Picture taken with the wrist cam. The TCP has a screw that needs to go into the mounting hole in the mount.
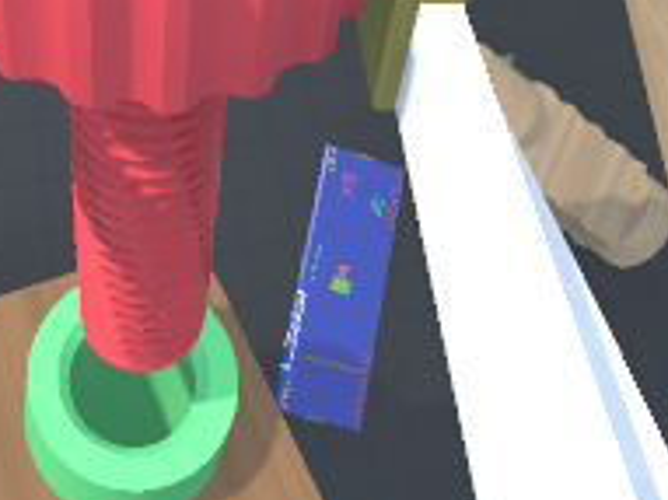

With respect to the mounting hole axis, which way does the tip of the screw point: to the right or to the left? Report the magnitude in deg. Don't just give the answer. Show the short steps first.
Tip at x=143, y=310
50 mm back along its center line: x=147, y=98
If it were straight, that would be at x=184, y=100
The difference has a component of 36.4 px to the left
At about 7.98 px/mm, that's 36.4 / 7.98 = 4.6 mm
Its tail end leans asin(4.6 / 50) = 5° that way, so its tip points to the right
Answer: right, 5 degrees
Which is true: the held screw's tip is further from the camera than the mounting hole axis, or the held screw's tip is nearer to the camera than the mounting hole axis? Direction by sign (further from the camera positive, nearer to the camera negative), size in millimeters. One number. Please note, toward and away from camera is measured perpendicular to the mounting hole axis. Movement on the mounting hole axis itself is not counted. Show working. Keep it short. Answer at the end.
Tip at x=143, y=310, mounting hole at x=133, y=372
Gap along the axis ≈ 13.9 mm
Pushed straight in, it lands at x=134, y=355
Its miss has a component of 16.1 px further from the camera
Scale that way ≈ 6.29 px/mm
Offset = 16.1 / 6.29 = 2.6 mm
Answer: 2.6
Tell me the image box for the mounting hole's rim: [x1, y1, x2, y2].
[69, 309, 197, 441]
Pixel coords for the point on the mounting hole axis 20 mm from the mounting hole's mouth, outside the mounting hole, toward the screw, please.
x=147, y=306
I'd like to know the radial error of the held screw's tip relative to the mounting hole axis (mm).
2.6 mm
